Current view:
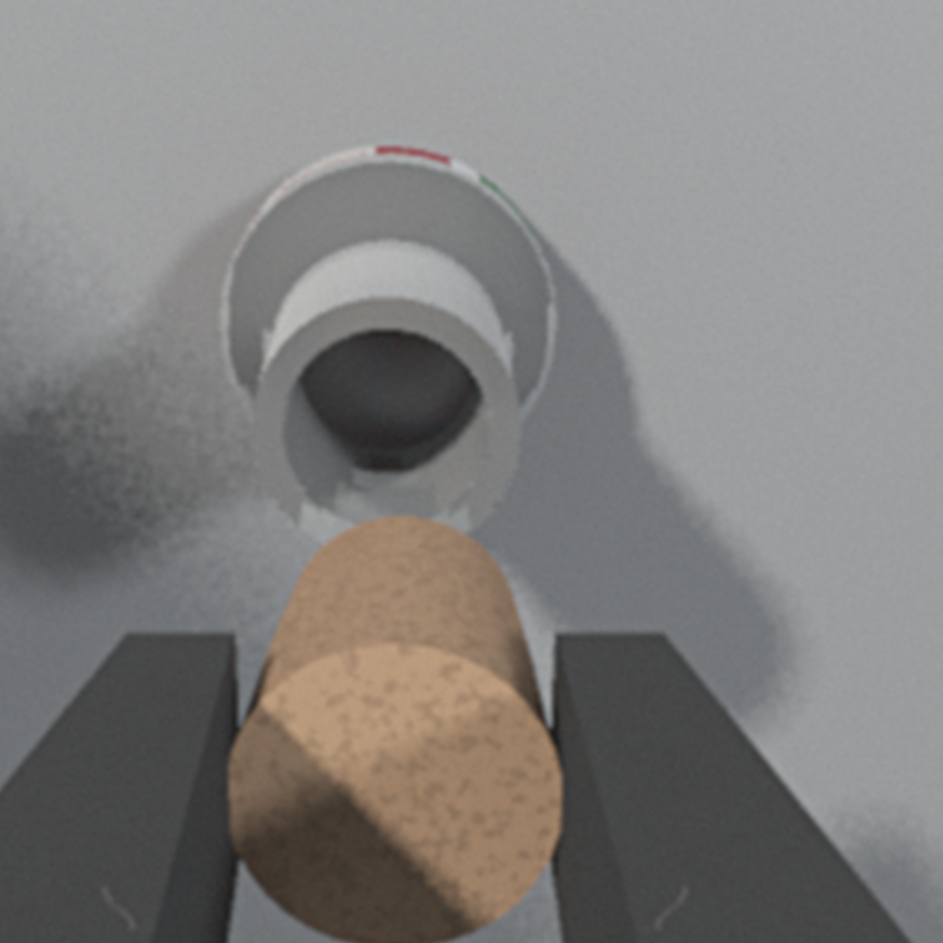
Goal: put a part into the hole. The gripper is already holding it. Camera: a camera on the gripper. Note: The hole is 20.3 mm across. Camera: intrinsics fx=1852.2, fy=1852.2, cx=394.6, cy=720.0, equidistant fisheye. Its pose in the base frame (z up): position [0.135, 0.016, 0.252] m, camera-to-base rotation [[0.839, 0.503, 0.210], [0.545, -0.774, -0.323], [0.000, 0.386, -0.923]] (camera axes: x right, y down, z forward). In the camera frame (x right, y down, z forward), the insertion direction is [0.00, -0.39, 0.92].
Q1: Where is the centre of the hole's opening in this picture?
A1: (386, 429)
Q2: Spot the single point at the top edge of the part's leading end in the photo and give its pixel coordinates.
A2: (402, 516)
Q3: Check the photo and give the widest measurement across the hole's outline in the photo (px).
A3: 207 px
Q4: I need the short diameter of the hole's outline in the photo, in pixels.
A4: 199 px
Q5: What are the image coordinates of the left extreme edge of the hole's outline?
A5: (282, 430)
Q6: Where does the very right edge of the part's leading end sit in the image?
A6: (517, 627)
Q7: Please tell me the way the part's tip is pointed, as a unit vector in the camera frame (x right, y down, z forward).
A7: [0.02, -0.39, 0.92]
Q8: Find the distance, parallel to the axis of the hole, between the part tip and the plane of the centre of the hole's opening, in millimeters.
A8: Unclear from nearly end-on: roughly 29 to 48 mm. A side view would help.
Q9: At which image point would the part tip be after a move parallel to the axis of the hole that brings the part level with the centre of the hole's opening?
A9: (401, 481)
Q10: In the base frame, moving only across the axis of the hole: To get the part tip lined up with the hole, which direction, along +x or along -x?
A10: -x
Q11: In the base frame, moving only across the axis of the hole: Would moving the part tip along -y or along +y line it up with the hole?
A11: +y
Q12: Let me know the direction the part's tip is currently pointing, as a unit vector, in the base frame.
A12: [0.02, 0.01, -1.00]
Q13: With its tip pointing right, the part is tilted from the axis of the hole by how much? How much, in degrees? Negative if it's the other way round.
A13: +1.2
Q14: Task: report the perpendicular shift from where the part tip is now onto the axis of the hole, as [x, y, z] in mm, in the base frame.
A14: [-4.0, 3.6, 0.0]
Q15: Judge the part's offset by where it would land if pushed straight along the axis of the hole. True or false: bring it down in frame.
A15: False
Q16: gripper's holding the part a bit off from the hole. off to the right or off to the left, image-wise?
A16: to the right
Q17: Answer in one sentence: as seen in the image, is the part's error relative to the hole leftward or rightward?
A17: Its error is rightward.
